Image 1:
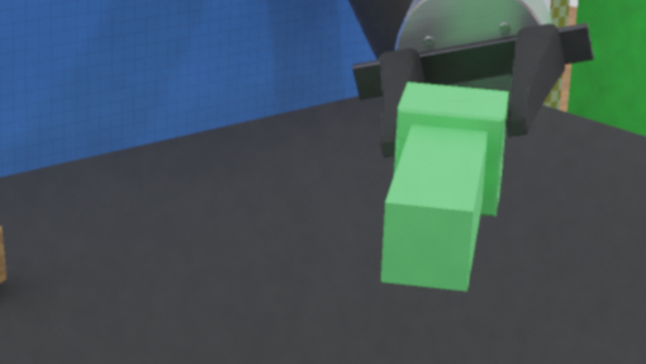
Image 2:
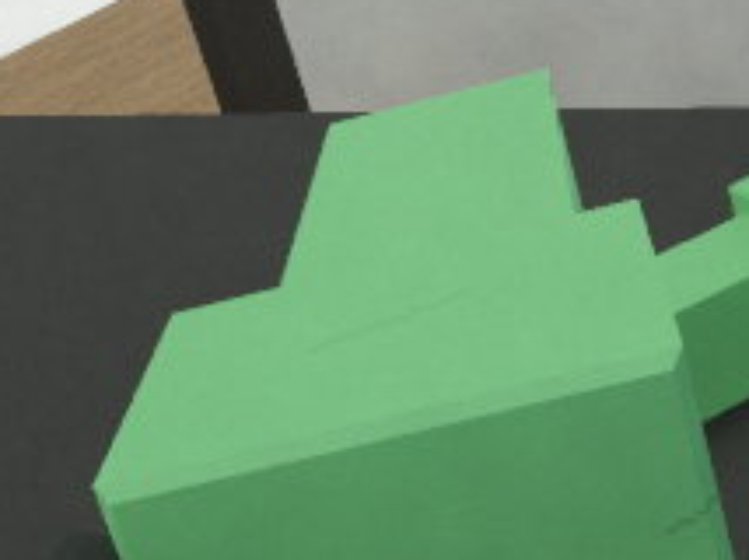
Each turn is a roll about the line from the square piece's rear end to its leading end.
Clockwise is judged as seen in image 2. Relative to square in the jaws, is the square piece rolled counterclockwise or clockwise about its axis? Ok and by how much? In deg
counterclockwise, 15.7°
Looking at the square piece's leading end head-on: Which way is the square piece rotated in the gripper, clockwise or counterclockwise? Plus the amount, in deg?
clockwise, 15.7°
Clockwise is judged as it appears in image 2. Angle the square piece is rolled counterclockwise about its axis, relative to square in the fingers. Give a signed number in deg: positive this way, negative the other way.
15.7
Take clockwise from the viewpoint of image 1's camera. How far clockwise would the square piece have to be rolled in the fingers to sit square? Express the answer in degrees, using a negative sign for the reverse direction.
-15.7
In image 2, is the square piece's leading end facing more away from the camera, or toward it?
away
